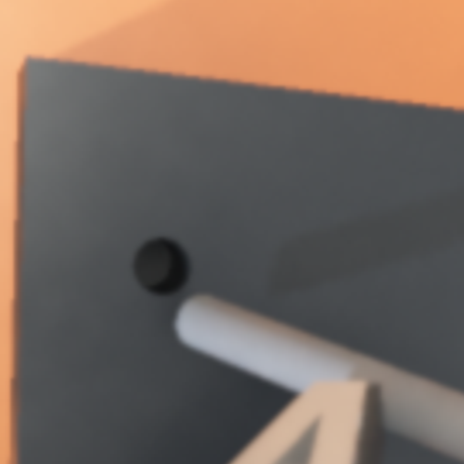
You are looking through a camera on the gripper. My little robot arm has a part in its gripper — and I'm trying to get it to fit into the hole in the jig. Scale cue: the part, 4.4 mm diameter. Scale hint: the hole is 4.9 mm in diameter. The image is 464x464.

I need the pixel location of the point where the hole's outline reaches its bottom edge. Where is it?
[164, 295]
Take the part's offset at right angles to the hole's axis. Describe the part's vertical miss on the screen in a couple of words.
Too far down
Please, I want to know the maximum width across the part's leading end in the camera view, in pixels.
42
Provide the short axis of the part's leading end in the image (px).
34
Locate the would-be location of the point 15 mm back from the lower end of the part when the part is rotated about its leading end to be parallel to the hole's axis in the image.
[227, 335]
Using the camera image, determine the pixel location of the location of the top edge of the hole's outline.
[161, 237]
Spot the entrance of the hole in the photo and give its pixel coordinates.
[162, 266]
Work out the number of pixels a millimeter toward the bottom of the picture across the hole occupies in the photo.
11.9
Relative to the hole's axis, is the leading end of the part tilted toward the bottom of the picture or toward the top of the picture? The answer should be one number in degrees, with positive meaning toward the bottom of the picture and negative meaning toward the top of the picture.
-11
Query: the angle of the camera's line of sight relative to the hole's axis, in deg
8
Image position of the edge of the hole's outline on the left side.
[133, 267]
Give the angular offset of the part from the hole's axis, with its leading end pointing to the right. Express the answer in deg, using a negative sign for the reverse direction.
-28
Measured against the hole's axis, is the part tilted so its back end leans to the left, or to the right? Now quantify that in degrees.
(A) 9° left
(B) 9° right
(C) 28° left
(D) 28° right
D
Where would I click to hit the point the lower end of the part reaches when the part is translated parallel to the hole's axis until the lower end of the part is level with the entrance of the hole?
[187, 315]
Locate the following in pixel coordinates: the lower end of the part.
[196, 319]
